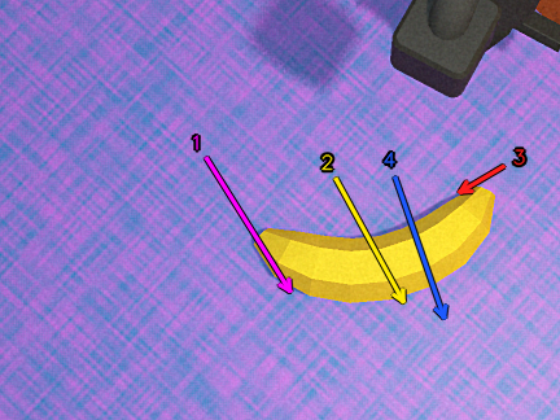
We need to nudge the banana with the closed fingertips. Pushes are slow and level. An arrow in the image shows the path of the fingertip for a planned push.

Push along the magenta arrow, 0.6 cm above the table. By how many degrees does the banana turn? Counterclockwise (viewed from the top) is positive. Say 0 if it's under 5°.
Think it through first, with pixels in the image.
The push goes from (206, 158) to (289, 291).
In the image, it goes mostly down.
The center of mass is at (382, 254).
The push's line passes left of the center of mass.
Pushing down, left of the center of mass, turns it counterclockwise.
Answer: 24
